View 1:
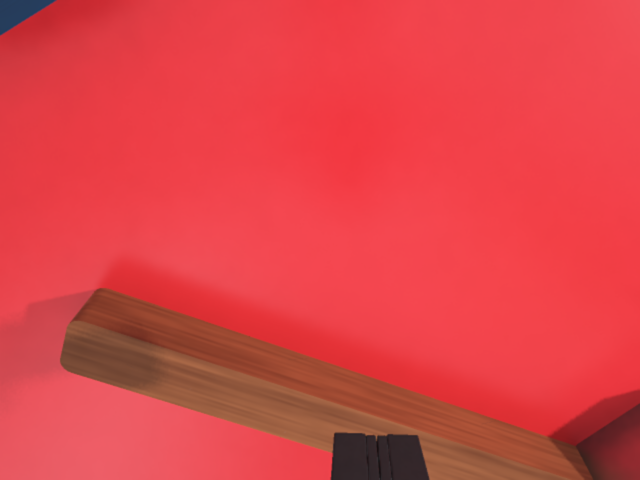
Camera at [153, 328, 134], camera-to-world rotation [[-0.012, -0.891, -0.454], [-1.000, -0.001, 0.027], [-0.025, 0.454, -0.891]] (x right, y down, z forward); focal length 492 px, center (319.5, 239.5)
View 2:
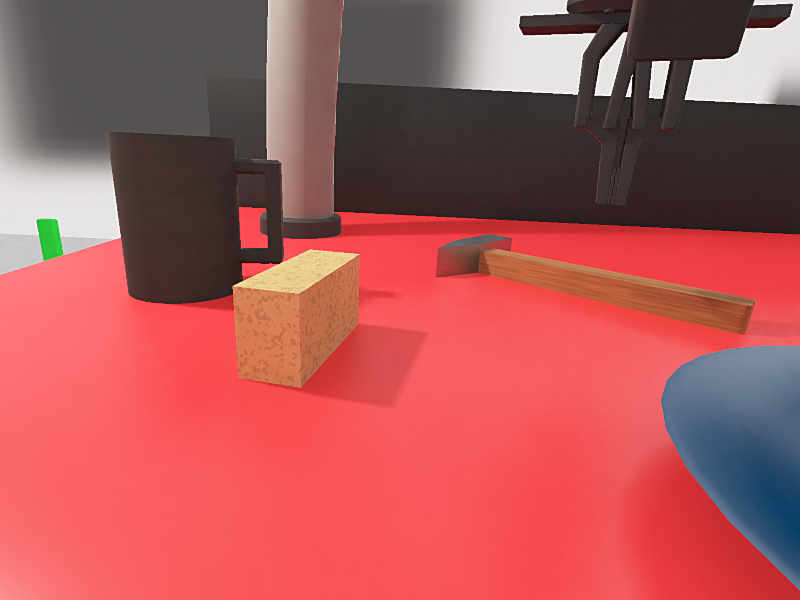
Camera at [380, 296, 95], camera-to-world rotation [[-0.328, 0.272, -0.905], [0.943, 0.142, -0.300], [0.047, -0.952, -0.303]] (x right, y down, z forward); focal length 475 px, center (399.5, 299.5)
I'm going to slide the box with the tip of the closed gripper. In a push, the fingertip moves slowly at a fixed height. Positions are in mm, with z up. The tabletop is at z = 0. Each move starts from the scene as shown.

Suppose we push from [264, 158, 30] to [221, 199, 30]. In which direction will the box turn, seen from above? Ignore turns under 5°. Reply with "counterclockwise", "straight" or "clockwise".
counterclockwise

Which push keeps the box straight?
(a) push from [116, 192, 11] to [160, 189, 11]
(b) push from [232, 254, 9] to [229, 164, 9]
(a)
